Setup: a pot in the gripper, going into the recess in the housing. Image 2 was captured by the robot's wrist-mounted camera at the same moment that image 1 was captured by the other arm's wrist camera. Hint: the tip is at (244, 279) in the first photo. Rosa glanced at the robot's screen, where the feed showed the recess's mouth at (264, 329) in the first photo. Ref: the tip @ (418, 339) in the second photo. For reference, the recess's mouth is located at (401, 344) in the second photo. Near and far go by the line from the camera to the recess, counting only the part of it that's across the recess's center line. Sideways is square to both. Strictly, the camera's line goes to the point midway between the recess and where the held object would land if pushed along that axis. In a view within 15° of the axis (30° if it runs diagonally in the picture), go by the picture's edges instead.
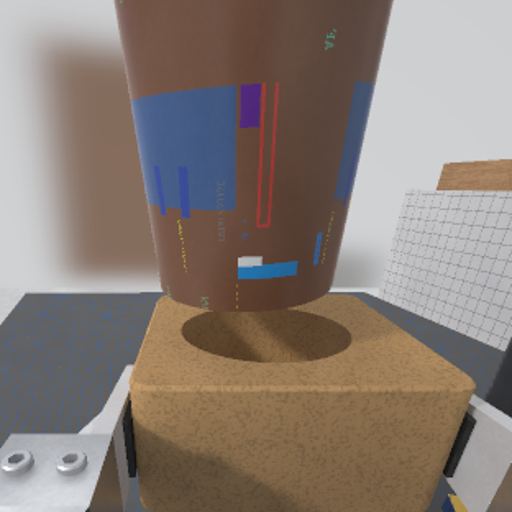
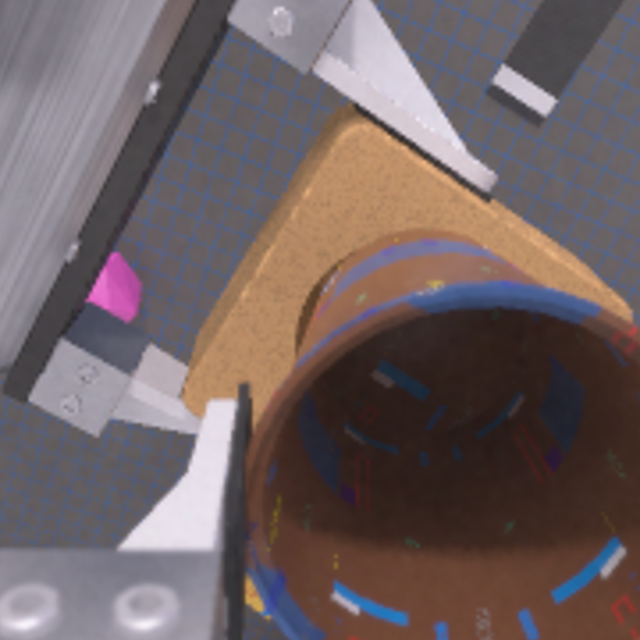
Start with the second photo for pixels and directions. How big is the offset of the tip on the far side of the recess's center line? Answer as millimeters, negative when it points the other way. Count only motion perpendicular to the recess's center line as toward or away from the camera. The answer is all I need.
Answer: -5.4

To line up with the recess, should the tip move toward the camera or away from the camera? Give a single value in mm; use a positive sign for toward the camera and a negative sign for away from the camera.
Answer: -5.4

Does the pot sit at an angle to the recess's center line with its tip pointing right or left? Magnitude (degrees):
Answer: right, 1.2 degrees

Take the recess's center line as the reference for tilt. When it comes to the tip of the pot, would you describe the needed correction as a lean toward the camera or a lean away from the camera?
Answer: Toward

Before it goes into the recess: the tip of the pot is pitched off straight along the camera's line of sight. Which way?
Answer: Away from the lens

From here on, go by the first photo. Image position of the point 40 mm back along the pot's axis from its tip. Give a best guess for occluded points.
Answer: (249, 60)

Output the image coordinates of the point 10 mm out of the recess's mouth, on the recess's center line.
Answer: (267, 290)

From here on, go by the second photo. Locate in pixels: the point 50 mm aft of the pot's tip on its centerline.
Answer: (450, 444)

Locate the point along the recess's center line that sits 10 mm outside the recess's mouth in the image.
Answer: (407, 363)

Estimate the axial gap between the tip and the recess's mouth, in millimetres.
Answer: 13.2 mm

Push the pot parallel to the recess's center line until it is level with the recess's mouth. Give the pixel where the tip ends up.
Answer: (409, 314)

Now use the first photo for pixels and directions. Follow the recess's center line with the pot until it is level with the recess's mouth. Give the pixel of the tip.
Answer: (241, 332)

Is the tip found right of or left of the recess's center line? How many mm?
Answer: left, 5.6 mm

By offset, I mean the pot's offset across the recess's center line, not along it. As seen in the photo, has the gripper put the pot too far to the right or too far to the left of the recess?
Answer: It has put it too far to the left.
